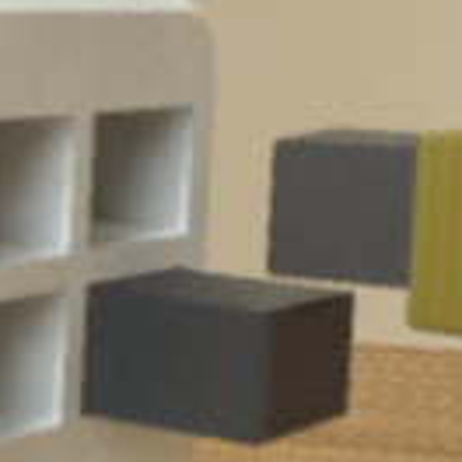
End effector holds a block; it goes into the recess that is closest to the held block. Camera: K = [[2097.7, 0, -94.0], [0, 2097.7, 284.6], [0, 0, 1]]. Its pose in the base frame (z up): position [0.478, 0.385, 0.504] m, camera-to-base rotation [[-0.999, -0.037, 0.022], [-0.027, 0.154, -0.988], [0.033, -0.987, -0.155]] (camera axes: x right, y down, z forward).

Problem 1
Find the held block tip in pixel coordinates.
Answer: [296, 198]

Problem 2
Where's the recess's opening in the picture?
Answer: [142, 175]

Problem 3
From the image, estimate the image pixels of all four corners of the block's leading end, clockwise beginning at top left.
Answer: [273, 144], [325, 133], [317, 248], [265, 268]

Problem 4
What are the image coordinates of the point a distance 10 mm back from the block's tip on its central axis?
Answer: [390, 206]

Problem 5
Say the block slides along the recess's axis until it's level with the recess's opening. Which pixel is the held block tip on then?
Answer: [144, 182]

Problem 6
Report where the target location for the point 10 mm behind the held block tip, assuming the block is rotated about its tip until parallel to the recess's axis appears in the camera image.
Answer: [384, 208]

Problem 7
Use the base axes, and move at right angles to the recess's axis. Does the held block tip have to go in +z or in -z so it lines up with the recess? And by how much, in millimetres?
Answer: +z, 0.8 mm

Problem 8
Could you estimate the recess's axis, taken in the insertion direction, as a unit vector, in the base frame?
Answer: [0.81, -0.58, 0.00]

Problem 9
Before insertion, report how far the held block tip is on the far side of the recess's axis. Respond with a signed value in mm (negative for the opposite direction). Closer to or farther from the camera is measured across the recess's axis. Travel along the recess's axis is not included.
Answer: 0.7

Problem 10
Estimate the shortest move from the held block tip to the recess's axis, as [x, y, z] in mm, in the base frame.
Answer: [0.4, 0.5, 0.8]

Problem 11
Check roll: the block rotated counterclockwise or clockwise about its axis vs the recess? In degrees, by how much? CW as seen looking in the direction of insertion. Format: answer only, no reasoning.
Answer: 0°

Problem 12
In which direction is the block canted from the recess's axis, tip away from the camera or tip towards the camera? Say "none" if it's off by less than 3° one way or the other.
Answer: towards

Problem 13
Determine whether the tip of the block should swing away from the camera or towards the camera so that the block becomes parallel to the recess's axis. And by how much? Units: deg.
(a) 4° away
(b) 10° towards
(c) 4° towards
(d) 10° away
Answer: d
